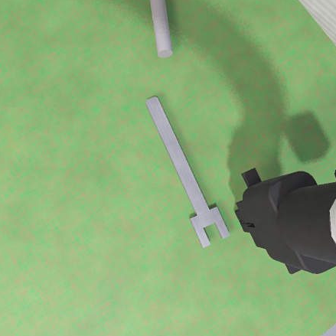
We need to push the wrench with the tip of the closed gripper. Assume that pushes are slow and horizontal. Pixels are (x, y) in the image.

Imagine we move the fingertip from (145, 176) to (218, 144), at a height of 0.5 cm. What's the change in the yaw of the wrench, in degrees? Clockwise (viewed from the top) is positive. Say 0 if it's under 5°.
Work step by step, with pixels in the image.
In the image, it goes mostly right.
The center of mass is at (185, 174).
The push's line passes above the center of mass.
Pushing right, above the center of mass, turns it clockwise.
Answer: 38
